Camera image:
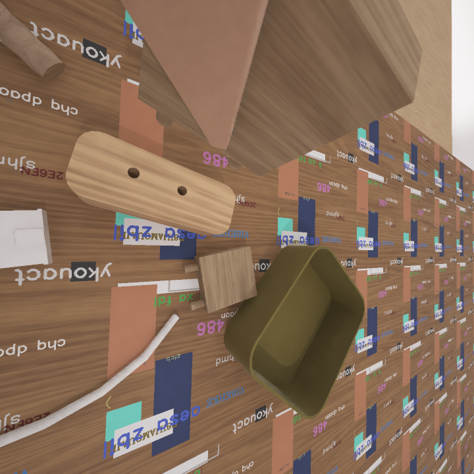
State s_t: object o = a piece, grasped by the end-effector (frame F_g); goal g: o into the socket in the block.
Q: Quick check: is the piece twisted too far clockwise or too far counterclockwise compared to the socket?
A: clockwise
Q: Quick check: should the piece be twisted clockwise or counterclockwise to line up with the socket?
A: counterclockwise
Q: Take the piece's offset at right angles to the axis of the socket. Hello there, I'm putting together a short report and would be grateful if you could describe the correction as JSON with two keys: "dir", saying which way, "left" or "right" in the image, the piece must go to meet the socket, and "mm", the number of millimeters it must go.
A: {"dir": "left", "mm": 7.5}
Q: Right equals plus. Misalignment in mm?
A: 7.5 mm
